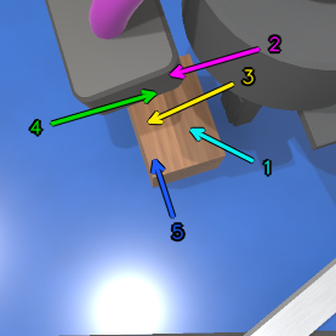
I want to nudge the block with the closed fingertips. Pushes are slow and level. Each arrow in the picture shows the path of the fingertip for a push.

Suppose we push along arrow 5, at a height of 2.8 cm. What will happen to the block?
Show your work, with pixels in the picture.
The push goes from [172, 216] to [155, 161].
In the picture, it goes mostly up.
The center of mass is at [170, 122]. Projected to the push's height, it's at [171, 116].
The push's line passes left of the center of mass.
Pushing up, left of the center of mass, turns it clockwise.
Answer: It slides, and turns clockwise by about 15° (seen from above).
